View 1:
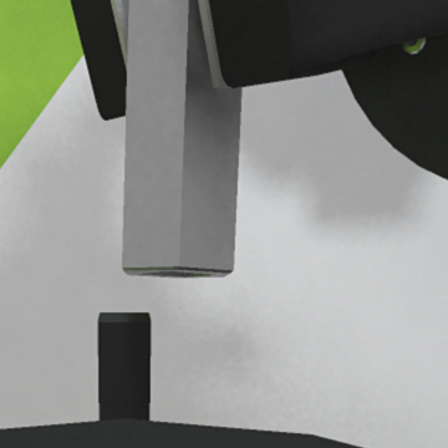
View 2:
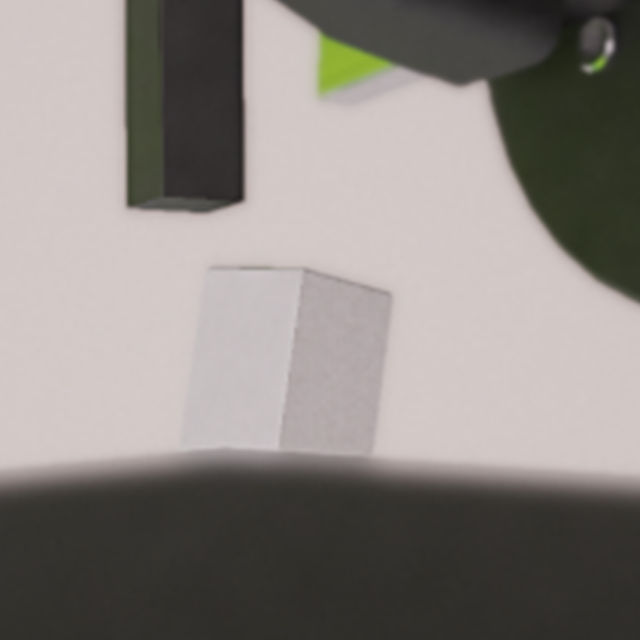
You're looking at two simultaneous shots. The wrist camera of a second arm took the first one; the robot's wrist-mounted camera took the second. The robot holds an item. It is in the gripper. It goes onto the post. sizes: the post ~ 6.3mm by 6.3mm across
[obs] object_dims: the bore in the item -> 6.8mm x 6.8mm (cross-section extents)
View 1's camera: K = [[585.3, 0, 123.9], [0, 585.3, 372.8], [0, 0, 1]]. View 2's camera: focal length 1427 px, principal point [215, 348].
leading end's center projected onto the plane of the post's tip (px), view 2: [295, 198]

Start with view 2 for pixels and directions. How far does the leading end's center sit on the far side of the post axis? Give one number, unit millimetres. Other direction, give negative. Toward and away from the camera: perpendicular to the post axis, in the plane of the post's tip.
-2.7

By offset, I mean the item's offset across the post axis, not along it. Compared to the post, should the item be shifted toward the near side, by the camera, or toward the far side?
Toward the far side, 2.7 mm.
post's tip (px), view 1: [124, 317]
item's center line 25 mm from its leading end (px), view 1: [184, 38]
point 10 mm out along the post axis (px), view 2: [187, 357]
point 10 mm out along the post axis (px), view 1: [124, 233]

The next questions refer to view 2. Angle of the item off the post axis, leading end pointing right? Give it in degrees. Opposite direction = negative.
9

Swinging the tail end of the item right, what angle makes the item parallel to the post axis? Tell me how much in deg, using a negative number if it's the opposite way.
9
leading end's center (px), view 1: [176, 274]

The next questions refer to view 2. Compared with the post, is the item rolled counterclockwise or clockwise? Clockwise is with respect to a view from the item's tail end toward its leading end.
counterclockwise
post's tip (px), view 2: [185, 206]

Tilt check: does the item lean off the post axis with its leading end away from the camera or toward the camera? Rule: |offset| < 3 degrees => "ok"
away
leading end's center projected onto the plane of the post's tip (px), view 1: [174, 325]
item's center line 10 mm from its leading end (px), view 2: [275, 443]
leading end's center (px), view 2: [297, 288]

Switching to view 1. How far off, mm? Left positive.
-6.0 mm

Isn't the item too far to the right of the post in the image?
Yes

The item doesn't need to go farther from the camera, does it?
Yes, it does.
